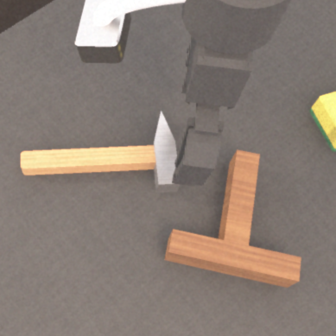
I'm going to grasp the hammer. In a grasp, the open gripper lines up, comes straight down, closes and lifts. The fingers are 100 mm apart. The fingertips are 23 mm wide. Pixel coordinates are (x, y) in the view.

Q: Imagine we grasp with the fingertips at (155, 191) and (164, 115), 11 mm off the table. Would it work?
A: Yes.
